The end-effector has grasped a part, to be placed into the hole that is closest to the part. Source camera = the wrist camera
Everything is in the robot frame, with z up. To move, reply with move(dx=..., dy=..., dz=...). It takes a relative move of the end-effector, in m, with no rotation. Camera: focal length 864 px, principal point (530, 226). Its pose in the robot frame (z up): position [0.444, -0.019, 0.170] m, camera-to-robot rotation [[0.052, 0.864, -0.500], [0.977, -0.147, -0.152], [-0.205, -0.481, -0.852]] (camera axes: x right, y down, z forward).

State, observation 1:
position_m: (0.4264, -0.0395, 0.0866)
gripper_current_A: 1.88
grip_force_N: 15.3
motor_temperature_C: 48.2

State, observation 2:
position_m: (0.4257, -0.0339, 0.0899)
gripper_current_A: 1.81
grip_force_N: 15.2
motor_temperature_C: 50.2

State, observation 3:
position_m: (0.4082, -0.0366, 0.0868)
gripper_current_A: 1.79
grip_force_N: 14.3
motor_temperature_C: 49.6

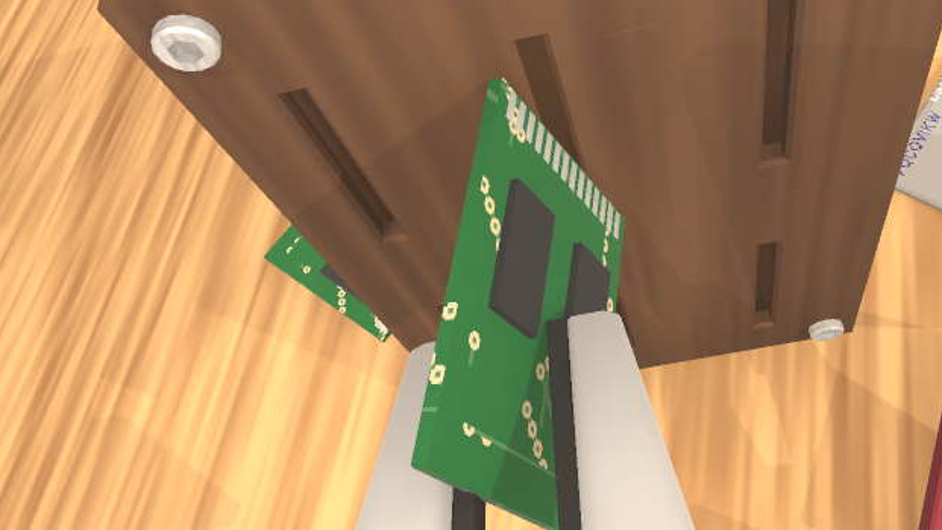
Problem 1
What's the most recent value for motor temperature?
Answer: 49.6 C

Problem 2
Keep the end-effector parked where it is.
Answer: move(dx=0.0000, dy=0.0000, dz=0.0000)

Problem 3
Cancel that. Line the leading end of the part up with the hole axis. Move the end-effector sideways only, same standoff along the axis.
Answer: move(dx=0.0000, dy=-0.0002, dz=0.0024)

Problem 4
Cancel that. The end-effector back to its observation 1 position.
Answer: move(dx=0.0182, dy=-0.0029, dz=-0.0002)
